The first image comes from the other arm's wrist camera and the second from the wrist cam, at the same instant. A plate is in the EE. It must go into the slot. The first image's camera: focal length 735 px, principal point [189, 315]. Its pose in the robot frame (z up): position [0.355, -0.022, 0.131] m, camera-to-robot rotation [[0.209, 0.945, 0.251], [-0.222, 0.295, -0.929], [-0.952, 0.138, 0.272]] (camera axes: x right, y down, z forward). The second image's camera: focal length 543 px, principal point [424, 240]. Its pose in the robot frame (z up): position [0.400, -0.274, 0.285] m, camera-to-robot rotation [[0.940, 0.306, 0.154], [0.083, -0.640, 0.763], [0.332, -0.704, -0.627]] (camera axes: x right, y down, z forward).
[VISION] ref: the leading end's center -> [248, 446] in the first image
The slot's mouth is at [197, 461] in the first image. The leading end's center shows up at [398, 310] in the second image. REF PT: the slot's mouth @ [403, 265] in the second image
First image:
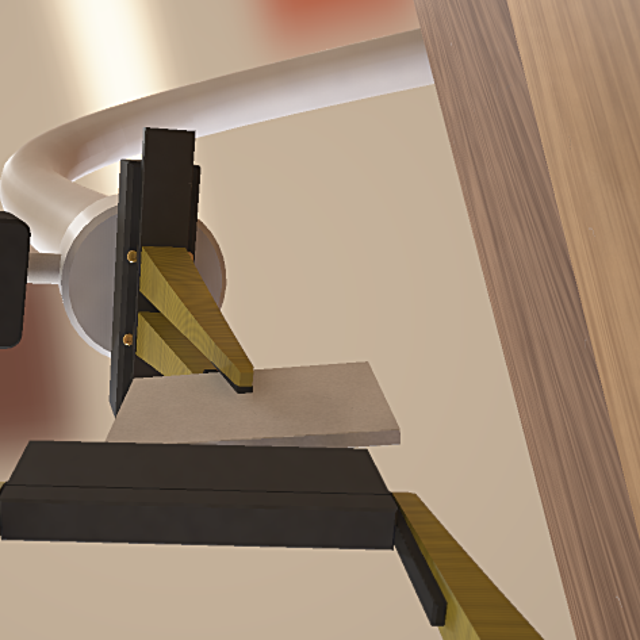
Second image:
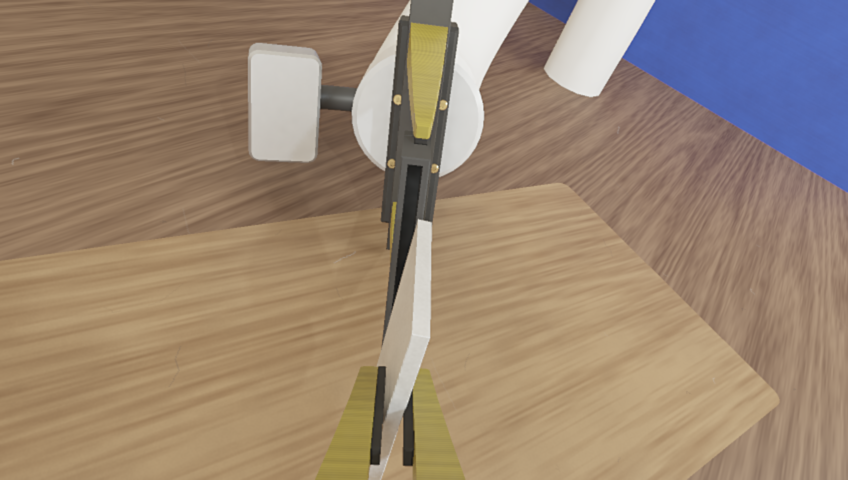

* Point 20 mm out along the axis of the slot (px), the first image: [197, 422]
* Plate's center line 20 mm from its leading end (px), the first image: [248, 411]
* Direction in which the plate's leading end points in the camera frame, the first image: [-0.08, 0.26, -0.96]
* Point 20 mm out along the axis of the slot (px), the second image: [400, 303]
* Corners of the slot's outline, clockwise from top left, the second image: [407, 164], [423, 165], [400, 349], [387, 348]
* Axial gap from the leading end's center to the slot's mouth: 7.9 mm
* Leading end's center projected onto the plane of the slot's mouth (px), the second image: [400, 295]
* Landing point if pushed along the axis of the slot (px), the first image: [250, 463]

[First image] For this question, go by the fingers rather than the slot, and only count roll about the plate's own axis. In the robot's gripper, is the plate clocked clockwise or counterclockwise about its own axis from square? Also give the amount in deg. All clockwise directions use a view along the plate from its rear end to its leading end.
10° clockwise

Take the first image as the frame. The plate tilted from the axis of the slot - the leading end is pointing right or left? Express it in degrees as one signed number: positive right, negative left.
-4

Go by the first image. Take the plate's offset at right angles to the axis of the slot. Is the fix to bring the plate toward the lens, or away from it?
Toward the lens, 1.1 mm.

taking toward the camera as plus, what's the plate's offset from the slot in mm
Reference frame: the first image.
-1.1 mm

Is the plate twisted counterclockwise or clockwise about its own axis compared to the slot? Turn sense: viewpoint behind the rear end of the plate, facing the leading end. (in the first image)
Clockwise

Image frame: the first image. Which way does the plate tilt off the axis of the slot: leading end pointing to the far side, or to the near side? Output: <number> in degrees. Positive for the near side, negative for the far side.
0
